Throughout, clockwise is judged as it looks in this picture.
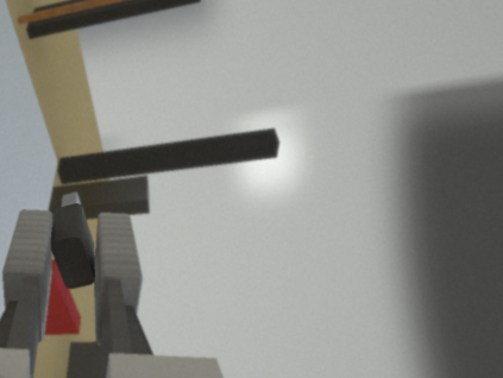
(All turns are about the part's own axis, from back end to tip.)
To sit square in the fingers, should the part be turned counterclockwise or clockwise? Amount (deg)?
19° clockwise
